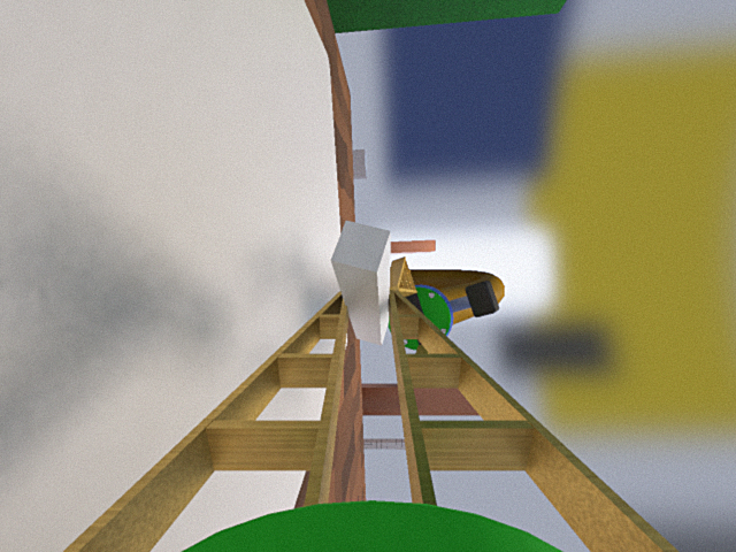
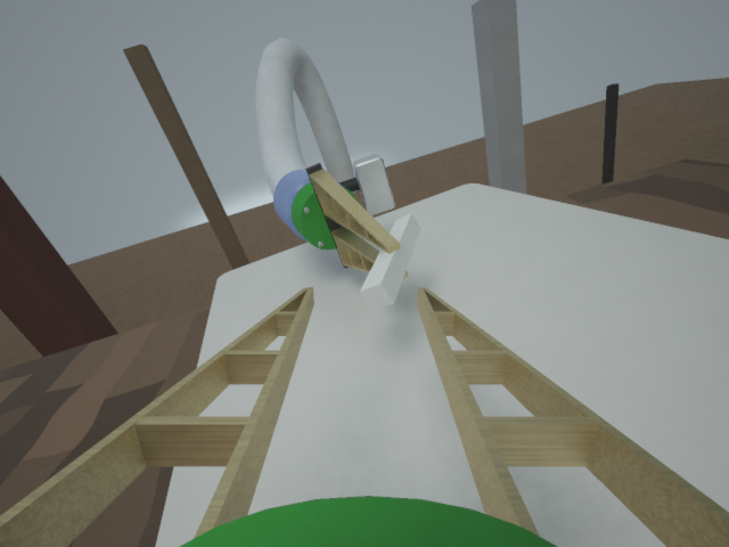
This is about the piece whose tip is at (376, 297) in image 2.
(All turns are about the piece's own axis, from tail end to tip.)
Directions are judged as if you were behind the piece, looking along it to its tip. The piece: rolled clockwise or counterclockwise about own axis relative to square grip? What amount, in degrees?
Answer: Clockwise, 17 deg

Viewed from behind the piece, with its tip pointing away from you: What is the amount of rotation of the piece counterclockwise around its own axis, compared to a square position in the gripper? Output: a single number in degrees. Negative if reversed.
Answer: -17
